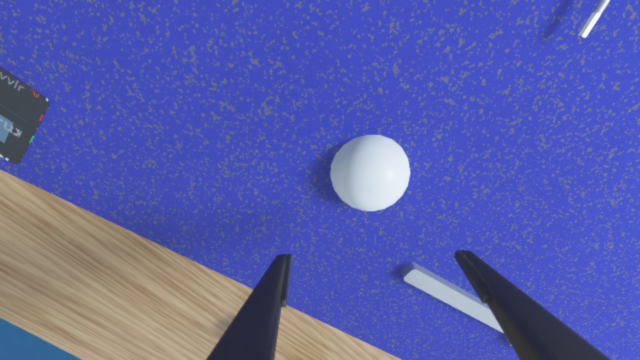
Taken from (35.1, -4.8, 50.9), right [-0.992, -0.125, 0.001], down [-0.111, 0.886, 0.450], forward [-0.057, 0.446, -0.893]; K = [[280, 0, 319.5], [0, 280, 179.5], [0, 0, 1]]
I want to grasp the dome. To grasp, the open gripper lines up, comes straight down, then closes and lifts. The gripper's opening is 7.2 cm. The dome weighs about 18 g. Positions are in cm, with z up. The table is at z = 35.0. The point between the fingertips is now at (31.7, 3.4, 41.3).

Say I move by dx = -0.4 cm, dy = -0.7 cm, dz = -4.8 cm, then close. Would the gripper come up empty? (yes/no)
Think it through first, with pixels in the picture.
Open fingertips: (306, 192) and (429, 189)
Their height above the table: 1.5 cm
Way in: clear.
The fingers overlap it by 0.9 cm from their tips.
They meet a corner or a slope.
That's too steep for friction to hold.
Answer: yes

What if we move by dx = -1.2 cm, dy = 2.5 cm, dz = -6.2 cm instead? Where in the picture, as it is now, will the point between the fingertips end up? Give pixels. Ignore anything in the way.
(367, 222)

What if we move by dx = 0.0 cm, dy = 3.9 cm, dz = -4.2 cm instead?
(348, 256)

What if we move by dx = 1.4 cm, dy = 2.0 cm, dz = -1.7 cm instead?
(334, 259)

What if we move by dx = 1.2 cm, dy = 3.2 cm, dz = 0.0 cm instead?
(335, 301)

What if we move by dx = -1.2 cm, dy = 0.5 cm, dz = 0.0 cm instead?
(395, 266)

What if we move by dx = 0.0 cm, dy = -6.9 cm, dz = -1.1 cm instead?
(406, 92)

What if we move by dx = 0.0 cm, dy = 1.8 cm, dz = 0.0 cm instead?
(365, 283)

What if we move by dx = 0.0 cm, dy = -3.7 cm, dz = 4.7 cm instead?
(439, 271)
